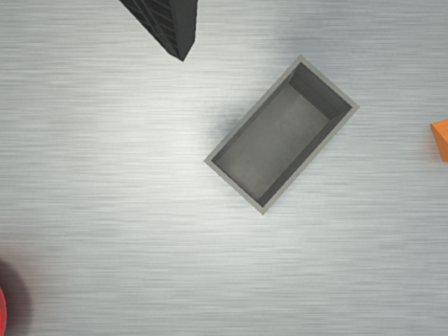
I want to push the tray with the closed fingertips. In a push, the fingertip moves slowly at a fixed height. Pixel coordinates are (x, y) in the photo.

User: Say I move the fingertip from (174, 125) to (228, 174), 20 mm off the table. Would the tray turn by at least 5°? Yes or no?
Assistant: Yes
